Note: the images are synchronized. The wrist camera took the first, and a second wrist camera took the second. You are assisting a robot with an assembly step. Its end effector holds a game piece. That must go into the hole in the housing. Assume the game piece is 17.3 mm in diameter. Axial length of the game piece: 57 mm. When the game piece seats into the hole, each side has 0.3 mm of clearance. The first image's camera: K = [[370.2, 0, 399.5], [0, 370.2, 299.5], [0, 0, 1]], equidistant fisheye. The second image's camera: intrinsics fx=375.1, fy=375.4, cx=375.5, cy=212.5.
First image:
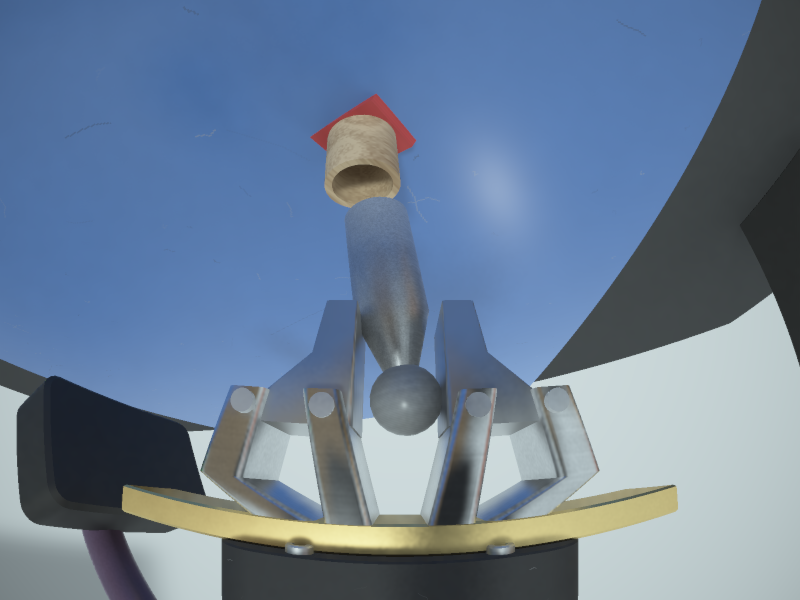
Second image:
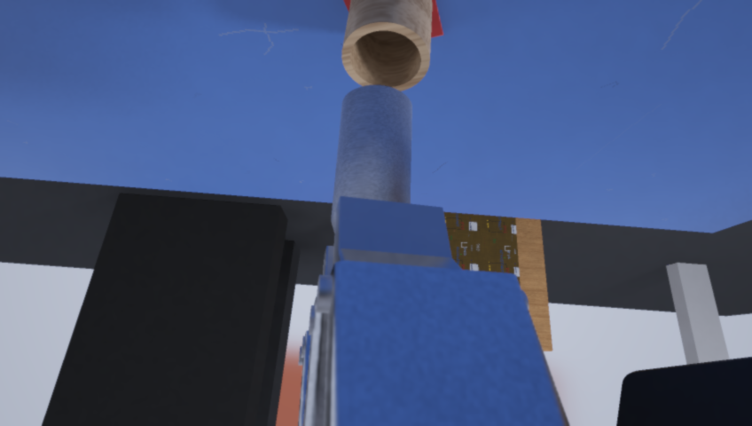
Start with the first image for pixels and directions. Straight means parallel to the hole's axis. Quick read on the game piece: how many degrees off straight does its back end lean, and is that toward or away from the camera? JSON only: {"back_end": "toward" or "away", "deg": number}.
{"back_end": "toward", "deg": 3.7}

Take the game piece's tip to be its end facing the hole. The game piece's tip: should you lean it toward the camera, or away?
toward

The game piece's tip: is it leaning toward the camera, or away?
away

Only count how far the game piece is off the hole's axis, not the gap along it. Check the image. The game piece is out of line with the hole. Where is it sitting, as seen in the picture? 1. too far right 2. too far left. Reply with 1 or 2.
1

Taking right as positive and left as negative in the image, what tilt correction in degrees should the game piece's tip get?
4.6°

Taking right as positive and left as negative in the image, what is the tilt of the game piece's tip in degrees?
-4.6°
